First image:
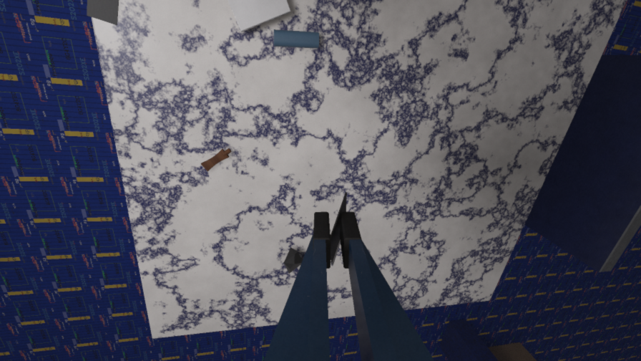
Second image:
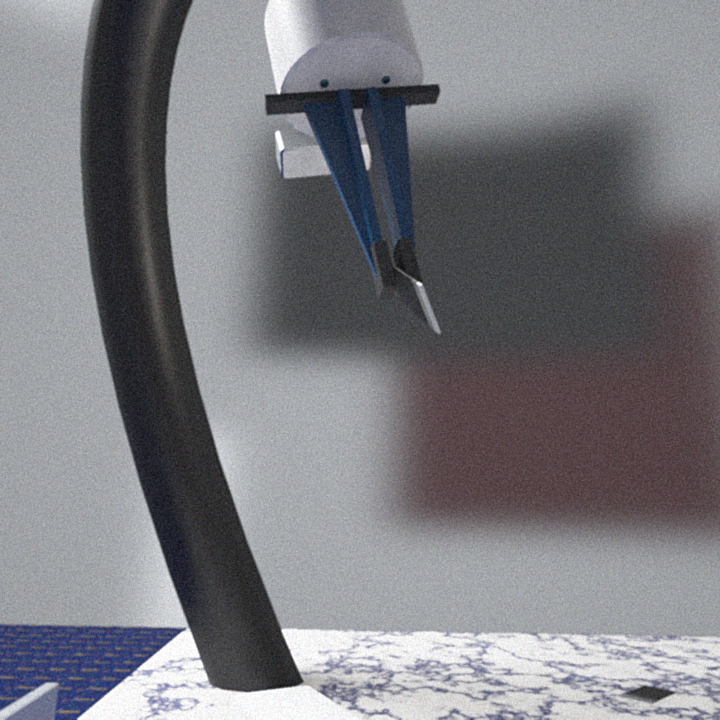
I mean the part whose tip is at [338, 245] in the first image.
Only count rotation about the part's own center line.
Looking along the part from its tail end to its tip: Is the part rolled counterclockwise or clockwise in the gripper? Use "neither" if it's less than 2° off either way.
clockwise
